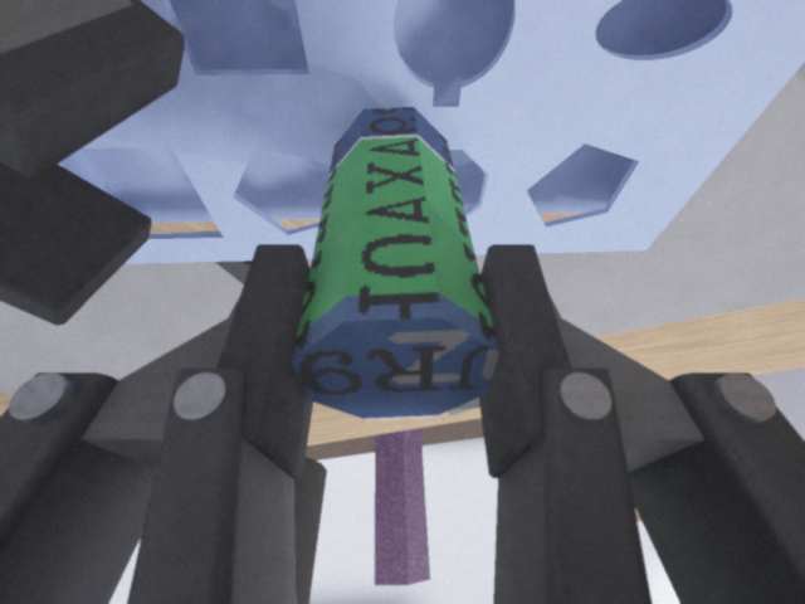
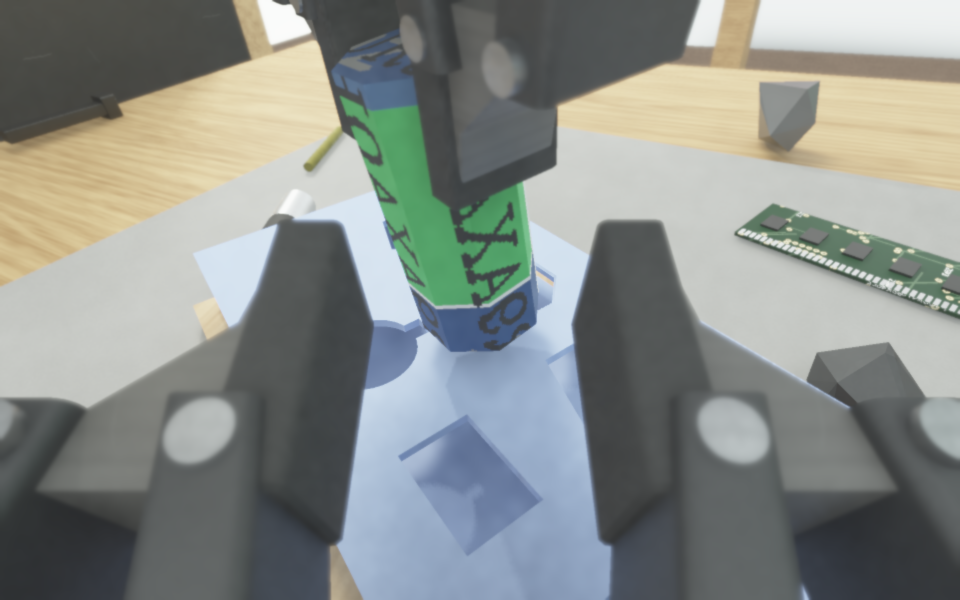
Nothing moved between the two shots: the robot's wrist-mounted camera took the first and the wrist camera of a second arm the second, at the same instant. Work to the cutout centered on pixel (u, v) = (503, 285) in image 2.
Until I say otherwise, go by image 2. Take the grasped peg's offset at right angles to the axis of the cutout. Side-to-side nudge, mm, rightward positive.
5.4 mm

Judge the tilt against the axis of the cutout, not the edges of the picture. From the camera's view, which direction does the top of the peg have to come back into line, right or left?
Right

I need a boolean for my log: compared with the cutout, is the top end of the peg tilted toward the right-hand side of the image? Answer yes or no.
no

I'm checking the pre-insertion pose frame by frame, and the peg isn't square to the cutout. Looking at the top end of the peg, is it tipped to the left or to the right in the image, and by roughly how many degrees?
To the left, about 6.4°

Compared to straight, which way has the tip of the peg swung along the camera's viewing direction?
Away from the camera

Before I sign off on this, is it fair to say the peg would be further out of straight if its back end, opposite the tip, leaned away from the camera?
No

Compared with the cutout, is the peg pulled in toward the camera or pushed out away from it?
Pulled in

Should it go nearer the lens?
No
